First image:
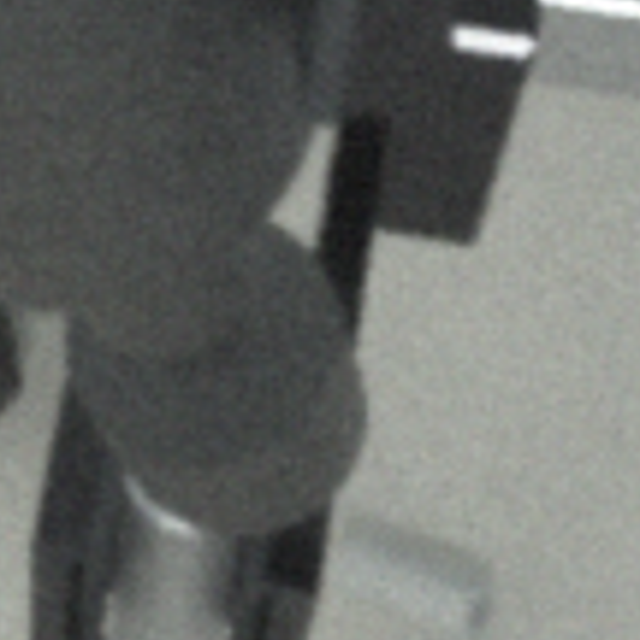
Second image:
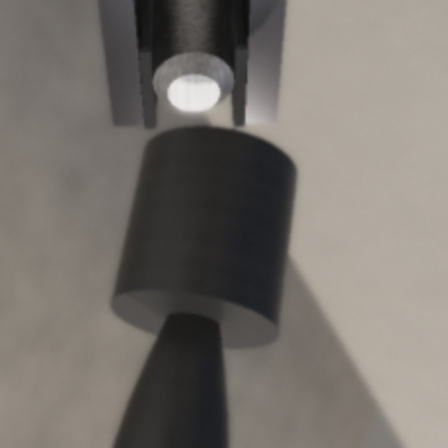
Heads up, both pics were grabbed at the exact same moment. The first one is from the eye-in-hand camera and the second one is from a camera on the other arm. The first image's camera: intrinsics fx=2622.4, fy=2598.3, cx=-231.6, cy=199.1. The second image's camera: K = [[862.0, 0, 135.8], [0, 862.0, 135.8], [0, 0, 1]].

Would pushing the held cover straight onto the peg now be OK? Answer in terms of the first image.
Not yet. Tilt the held cover's rear end 10° right and 13° farther from the camera, pivoting on its leading end. Move the held cover 3.0 mm left and 1.3 mm farther from the camera. Then slide it straight on.
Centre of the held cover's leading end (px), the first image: (239, 414)
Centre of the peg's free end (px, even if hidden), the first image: (193, 459)
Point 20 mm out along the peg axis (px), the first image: (210, 338)
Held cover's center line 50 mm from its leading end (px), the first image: (125, 182)
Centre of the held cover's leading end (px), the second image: (219, 164)
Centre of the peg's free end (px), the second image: (193, 93)
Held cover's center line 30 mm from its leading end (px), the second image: (178, 409)
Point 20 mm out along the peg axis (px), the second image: (196, 213)
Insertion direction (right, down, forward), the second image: [0.03, -0.73, 0.68]
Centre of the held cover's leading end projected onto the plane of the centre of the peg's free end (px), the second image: (216, 99)
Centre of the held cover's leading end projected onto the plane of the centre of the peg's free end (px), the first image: (228, 480)
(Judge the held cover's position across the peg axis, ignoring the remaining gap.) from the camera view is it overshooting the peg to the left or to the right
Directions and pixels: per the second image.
to the right
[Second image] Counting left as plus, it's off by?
-3.0 mm
